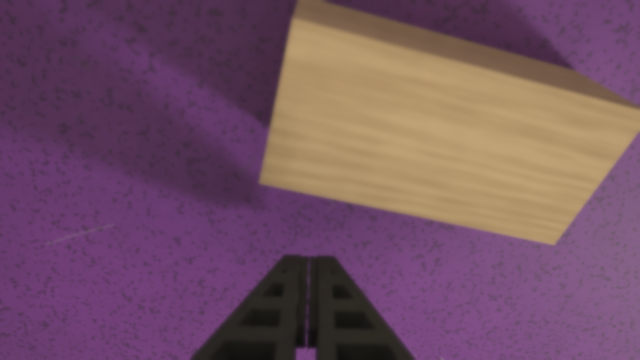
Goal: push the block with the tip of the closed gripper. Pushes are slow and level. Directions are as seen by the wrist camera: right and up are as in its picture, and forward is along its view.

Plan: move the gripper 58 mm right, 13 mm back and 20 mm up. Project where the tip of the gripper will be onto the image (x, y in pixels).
[551, 194]

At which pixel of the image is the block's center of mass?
[429, 122]

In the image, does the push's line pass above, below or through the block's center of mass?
Below it

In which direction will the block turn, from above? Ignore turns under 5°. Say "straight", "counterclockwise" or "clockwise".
counterclockwise

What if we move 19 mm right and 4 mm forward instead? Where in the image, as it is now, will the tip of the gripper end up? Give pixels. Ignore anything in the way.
[378, 262]

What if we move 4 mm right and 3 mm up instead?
[324, 255]
